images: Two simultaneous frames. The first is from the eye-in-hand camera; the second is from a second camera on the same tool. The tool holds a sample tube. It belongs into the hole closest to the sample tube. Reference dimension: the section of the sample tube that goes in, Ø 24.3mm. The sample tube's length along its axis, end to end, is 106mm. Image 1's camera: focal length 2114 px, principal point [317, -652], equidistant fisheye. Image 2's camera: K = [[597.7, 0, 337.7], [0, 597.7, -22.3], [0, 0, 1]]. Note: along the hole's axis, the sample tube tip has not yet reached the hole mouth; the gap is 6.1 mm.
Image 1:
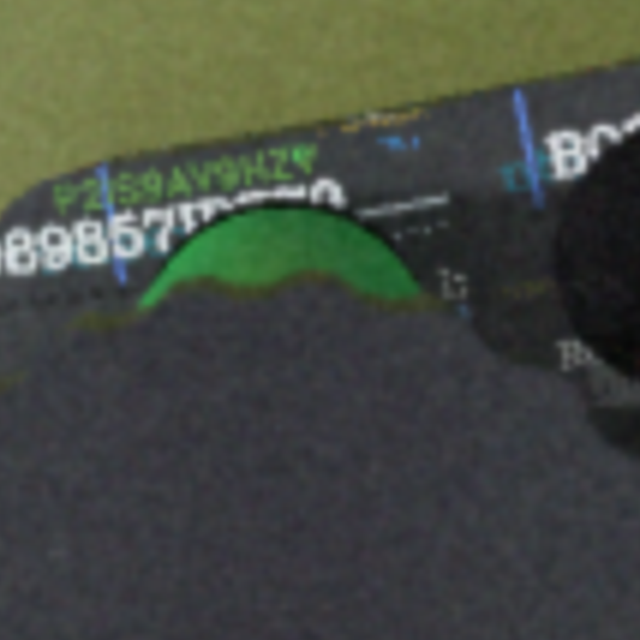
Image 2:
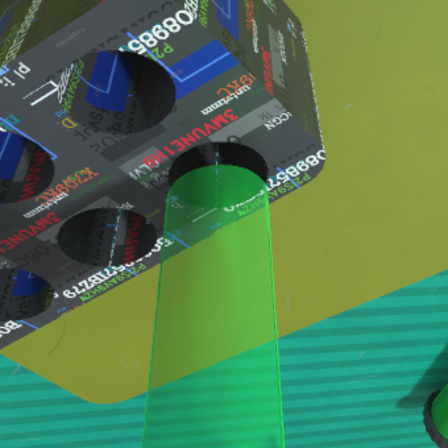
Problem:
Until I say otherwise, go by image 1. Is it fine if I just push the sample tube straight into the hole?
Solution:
Yes. It's lined up and straight, so slide it straight in.
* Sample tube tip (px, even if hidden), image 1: [285, 347]
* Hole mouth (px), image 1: [286, 337]
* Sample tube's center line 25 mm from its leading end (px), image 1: [284, 387]
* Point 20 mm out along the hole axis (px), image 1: [285, 365]
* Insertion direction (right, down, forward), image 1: [-0.01, 0.35, 0.94]
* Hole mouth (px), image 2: [218, 176]
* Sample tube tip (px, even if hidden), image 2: [218, 195]
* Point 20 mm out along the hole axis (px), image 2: [217, 247]
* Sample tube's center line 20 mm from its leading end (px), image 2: [216, 271]
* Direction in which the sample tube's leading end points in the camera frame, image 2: [-0.15, -0.53, 0.83]
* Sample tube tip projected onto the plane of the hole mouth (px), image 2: [218, 175]
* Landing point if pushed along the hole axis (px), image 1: [285, 339]
